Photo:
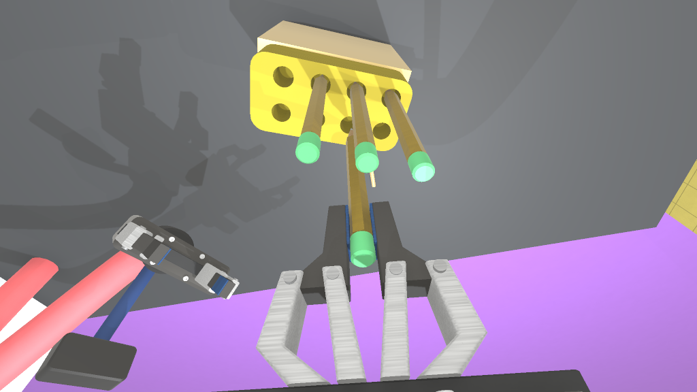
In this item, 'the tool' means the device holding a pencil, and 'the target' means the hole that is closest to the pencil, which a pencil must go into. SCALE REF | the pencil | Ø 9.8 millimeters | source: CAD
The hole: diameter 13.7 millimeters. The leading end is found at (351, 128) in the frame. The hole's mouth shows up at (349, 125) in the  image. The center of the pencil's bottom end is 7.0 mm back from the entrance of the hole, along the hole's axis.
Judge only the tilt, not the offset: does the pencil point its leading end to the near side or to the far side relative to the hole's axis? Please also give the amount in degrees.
0°
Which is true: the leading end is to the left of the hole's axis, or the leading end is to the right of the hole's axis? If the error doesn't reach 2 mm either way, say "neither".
neither
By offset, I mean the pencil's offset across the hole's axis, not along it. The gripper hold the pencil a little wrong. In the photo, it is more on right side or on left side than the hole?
Right side
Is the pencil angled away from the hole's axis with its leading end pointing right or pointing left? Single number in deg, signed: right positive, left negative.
0
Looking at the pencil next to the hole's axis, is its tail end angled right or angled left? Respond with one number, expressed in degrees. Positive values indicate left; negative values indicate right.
0
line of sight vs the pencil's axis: 24°
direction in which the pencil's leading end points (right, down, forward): [-0.03, -0.60, 0.80]
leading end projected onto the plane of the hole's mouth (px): (351, 124)
